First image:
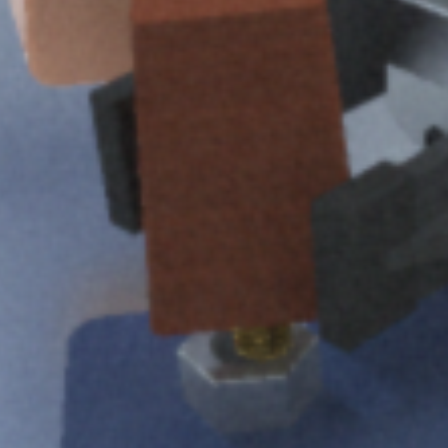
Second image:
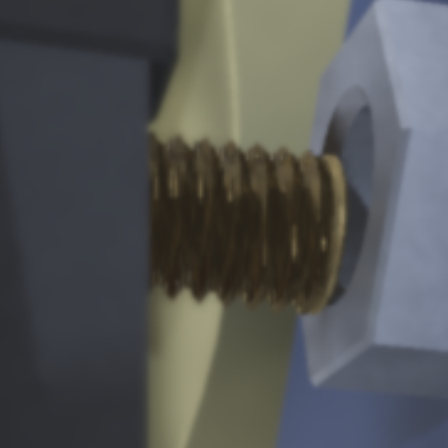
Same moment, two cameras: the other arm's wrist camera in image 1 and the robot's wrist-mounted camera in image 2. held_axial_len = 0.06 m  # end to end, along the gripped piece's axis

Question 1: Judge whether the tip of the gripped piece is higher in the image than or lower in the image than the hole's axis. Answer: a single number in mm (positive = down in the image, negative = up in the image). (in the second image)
2.5
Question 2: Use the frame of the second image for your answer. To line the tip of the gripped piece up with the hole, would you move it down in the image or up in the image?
Up
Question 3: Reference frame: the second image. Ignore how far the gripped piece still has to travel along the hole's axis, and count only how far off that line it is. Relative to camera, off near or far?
Far
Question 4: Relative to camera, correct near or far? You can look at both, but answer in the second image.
Near
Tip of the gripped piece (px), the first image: (264, 344)
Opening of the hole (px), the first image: (247, 342)
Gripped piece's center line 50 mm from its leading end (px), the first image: (232, 40)
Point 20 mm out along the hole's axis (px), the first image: (235, 232)
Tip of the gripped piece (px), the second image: (326, 235)
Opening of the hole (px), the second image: (340, 194)
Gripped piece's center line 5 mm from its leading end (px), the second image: (244, 225)
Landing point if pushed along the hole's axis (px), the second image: (329, 235)
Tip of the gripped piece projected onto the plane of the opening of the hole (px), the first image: (264, 345)
